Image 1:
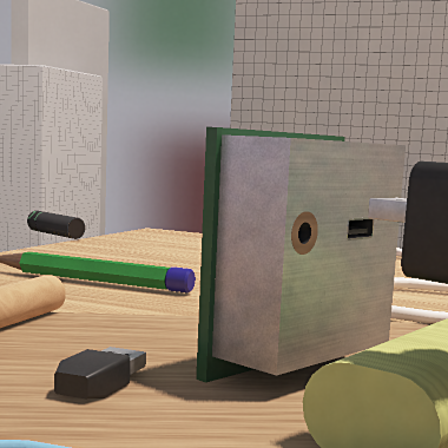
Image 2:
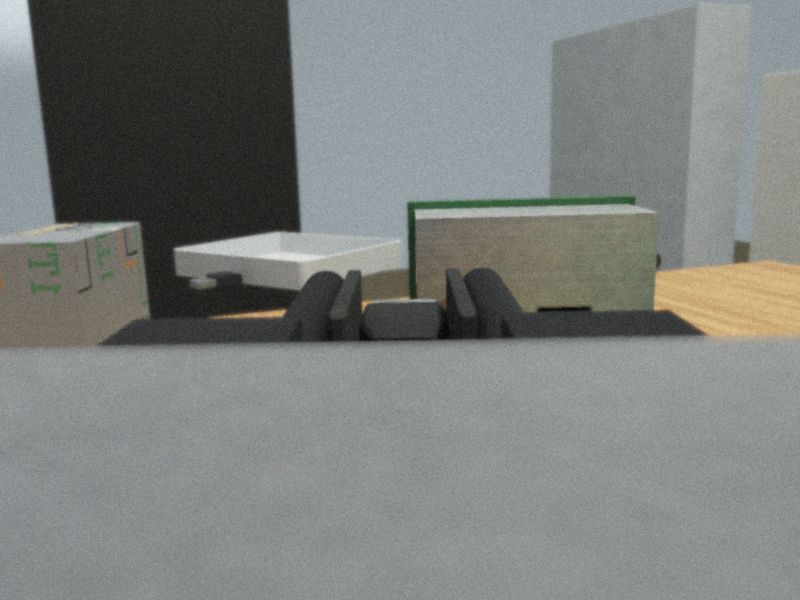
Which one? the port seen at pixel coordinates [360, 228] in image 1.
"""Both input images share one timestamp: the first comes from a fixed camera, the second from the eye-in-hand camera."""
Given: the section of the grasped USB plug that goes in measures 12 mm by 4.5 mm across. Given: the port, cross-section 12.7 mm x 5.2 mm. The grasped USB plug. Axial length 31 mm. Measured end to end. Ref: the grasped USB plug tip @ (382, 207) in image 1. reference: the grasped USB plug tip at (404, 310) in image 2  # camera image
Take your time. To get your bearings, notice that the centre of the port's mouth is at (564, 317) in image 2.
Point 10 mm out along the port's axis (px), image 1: (390, 232)
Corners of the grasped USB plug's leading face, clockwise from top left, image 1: (368, 198), (397, 197), (395, 217), (367, 218)
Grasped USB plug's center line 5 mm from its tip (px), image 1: (401, 209)
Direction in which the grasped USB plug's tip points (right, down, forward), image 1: [-0.75, -0.16, 0.65]
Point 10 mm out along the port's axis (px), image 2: (573, 328)
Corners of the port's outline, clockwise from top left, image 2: (537, 307), (591, 306), (590, 327), (537, 328)
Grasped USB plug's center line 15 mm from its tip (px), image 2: (404, 329)
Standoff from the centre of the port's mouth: 30.1 mm
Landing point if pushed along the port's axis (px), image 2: (405, 281)
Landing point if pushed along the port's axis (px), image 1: (280, 196)
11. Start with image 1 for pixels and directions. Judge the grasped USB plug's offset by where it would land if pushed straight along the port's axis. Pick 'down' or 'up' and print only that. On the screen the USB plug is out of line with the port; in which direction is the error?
up
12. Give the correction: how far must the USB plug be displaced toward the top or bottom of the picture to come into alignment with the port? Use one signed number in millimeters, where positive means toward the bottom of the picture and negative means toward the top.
+5.9 mm
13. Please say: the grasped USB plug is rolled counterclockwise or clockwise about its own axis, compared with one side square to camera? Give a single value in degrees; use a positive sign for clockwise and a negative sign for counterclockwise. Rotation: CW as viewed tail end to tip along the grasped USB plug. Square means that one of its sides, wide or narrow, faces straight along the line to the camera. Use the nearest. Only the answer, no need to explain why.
-4
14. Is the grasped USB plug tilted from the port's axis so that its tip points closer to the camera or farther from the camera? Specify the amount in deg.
0°
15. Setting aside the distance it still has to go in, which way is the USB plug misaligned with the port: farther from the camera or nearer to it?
Nearer
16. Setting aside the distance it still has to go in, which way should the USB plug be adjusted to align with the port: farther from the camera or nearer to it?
Farther
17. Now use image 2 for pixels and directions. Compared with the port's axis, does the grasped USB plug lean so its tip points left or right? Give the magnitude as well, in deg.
0°
